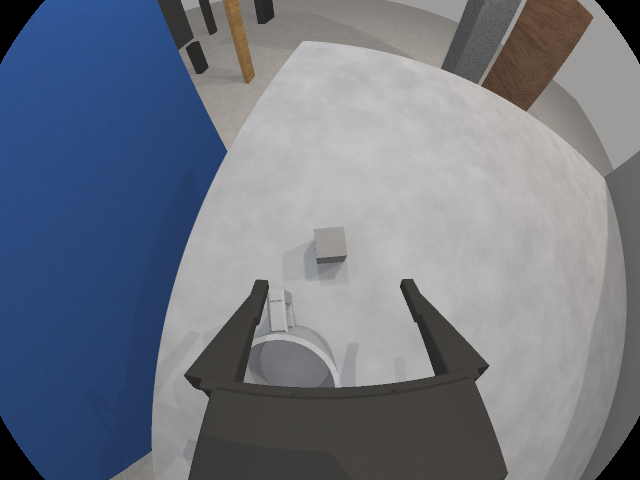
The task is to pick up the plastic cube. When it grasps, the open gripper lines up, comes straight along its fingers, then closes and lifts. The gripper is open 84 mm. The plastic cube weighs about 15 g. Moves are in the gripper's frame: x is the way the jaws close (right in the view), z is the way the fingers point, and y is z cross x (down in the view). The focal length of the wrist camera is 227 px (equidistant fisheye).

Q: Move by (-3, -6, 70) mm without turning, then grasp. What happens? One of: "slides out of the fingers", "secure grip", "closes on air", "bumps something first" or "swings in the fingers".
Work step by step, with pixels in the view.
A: Open fingertips: (280, 228) and (374, 228)
Their height above the table: 22 mm
Way in: clear.
The fingers overlap it by 7 mm from their tips.
Width at the pads: 25 mm
Once gripped, the pads press on it head-on.
Weight: about 15 g
Center of mass: (329, 246)
The pads can hold that.
Answer: secure grip
